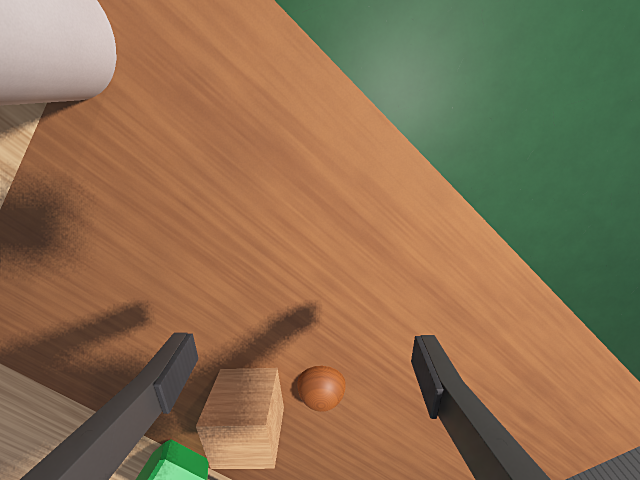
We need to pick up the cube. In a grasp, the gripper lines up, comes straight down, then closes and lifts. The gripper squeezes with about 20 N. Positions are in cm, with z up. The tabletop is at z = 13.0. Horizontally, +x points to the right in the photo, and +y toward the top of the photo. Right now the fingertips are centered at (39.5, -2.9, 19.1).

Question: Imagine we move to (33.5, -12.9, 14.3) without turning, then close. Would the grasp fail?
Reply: No

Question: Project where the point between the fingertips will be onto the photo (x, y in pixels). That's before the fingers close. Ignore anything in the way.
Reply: (227, 404)

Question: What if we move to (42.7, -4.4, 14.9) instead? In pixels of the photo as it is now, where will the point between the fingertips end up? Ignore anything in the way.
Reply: (366, 313)

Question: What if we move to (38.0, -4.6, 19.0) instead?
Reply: (270, 373)

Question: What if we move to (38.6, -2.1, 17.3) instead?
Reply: (286, 304)

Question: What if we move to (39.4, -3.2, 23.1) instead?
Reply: (288, 458)
